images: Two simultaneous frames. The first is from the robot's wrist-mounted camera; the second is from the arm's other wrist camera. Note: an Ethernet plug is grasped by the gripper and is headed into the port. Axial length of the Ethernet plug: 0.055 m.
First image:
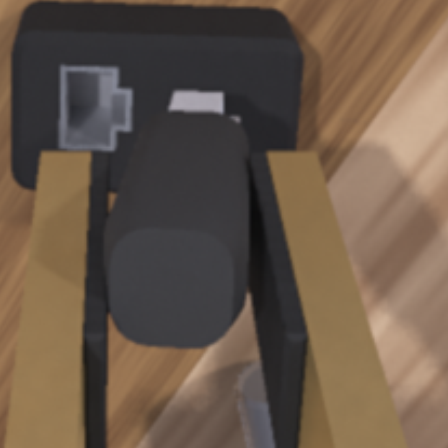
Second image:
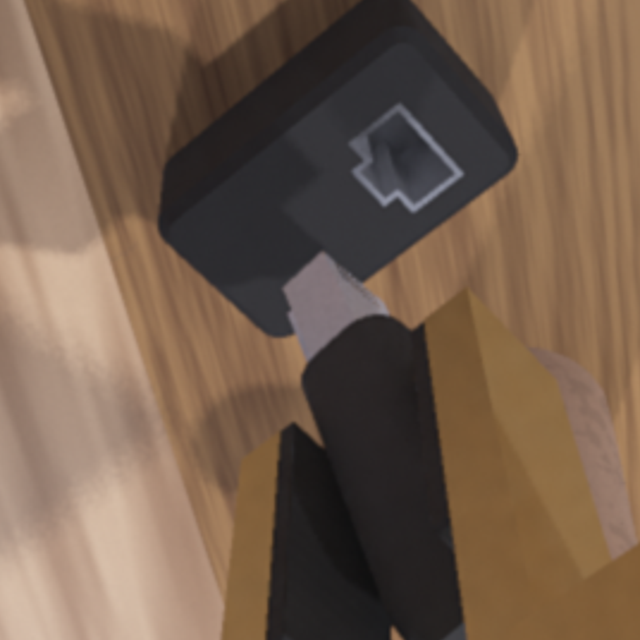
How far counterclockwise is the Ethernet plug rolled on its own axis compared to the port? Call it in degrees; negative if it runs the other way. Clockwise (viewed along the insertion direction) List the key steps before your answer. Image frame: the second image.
Across its tip, its midline runs from (307,317) to (359,269)
Matched to the port, that would run from (306,316) to (360,270)
So it's rolled about 2° counterclockwise
=> 2
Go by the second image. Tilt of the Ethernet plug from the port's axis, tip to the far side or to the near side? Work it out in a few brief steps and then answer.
If it were straight, the Ethernet plug would be seen about 33° from end-on
It's seen about 38° from end-on
Its rear end leans 38 - 33 = 5° to the far side, so its tip points to the near side
=> near side
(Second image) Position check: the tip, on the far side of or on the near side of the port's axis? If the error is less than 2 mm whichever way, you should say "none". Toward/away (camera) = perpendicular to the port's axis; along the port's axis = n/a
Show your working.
The second image: tip at (333,293), port at (406,158)
The first image: tip at (198,132), port at (88,108)
Let g be the gap along the axis, d the offset away from the second image's camera, and s the offset to the right in the second image
s ≈ -12.3 mm
In the second image it looks 13.4 mm out along the axis: 0.46 g + 0.89 d + 0.08 s = 13.4
In the first image it looks 2.1 mm out along the axis: 0.39 g - 0.83 d - 0.41 s = 2.1
Solving: g = 12.8 mm, d = 9.6 mm
=> far side
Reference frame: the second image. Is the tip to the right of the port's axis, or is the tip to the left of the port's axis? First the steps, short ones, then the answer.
Tip at (333,293), port at (406,158)
Gap along the axis ≈ 12.7 mm
Pushed straight in, it lands at (326,241)
Its miss has a component of 95.2 px left
Scale that way ≈ 7.73 px/mm
Offset = 95.2 / 7.73 = 12.3 mm
=> left
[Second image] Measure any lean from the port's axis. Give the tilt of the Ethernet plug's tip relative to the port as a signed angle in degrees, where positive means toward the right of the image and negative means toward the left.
-10°
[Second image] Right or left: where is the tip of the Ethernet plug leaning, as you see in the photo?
left
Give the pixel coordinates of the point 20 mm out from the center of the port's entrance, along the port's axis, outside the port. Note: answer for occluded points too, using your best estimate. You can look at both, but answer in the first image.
(83,167)
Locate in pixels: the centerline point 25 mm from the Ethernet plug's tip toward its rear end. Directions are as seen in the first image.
(188,188)
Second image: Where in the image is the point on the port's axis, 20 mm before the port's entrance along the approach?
(428,237)
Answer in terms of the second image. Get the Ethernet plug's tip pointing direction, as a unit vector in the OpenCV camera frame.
[-0.26, -0.49, 0.83]
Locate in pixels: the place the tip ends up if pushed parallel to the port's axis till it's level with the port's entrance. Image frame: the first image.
(192,97)
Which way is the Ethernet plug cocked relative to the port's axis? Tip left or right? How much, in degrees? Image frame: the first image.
6° right
